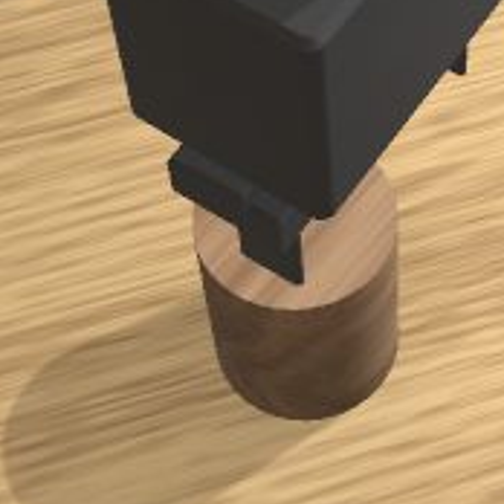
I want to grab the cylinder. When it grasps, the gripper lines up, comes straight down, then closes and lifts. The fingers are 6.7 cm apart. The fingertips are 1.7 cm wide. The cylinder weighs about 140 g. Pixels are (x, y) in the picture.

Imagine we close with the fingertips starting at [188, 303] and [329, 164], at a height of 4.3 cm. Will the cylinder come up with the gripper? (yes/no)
yes
